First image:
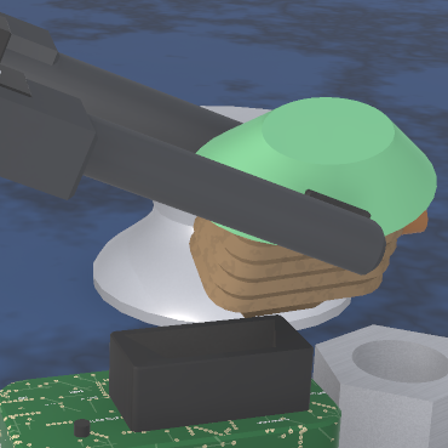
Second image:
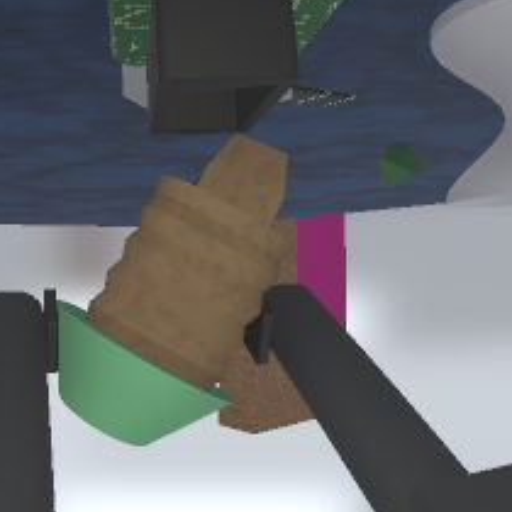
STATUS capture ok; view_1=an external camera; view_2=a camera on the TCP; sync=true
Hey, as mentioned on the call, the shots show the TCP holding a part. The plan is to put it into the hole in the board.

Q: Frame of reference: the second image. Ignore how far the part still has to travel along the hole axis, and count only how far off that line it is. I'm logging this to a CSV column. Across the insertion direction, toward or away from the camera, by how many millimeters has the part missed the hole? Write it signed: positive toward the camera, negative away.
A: -20.7
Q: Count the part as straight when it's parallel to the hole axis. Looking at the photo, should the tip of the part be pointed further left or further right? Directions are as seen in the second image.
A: It should be pointed further left.
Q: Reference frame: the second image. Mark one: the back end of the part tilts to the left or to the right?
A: left
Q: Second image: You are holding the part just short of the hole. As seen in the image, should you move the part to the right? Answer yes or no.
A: No
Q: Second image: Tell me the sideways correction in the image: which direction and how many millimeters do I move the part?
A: Left, 6.6 mm
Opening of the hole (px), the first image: [211, 339]
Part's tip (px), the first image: [273, 296]
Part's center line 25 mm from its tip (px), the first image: [295, 230]
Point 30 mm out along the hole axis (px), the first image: [217, 216]
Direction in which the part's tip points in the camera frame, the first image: [-0.13, 0.68, 0.72]
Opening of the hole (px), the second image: [212, 111]
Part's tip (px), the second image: [250, 155]
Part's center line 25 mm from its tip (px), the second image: [190, 268]
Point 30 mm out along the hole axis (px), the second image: [217, 292]
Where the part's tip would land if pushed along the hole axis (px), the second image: [249, 131]
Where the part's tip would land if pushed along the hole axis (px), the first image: [272, 314]
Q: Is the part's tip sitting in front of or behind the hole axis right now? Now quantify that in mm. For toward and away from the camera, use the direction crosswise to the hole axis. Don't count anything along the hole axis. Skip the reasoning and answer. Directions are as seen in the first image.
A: Behind, 16.6 mm
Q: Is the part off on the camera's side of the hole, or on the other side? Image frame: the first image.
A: the other side
